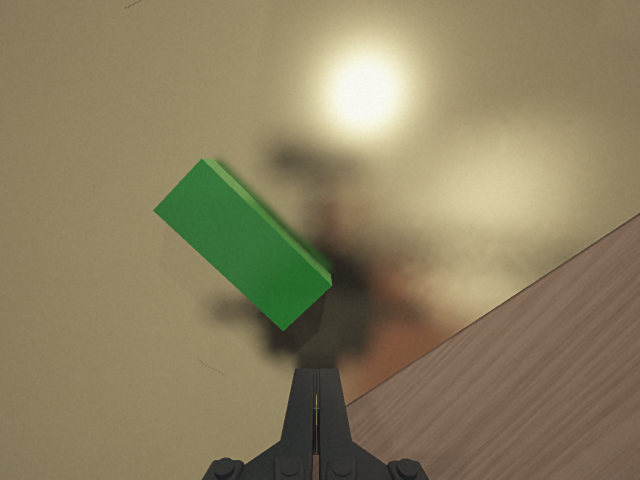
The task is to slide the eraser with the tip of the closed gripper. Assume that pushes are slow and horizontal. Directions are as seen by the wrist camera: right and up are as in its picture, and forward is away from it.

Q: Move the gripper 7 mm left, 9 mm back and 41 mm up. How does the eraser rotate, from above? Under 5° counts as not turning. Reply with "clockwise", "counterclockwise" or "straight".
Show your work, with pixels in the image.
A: The push goes from (316, 389) to (295, 271).
In the image, it goes mostly up.
The center of mass is at (247, 244).
The push's line passes right of the center of mass.
Pushing up, right of the center of mass, turns it counterclockwise.
Answer: counterclockwise
